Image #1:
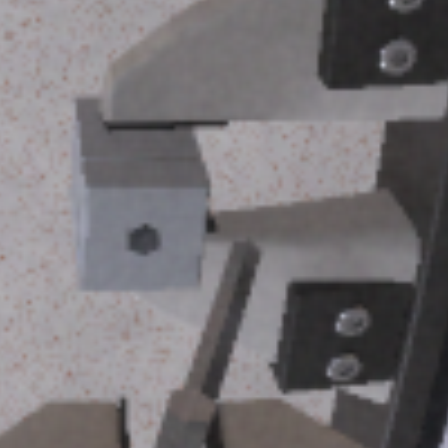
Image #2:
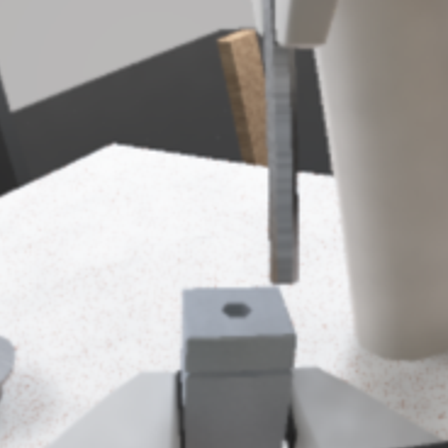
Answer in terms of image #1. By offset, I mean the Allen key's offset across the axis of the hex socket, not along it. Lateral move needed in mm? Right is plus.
-10.6 mm
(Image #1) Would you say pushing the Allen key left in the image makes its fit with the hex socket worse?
No
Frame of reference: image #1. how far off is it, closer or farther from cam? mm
closer, 1.2 mm
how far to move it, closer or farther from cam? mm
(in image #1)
farther, 1.2 mm
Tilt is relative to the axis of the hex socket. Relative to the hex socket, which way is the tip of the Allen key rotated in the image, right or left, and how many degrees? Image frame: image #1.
Right, 19 degrees
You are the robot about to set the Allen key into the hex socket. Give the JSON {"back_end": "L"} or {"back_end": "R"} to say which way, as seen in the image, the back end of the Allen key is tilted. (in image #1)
{"back_end": "L"}
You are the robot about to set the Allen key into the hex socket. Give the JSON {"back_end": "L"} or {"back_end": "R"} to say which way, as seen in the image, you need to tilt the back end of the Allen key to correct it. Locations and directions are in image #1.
{"back_end": "R"}
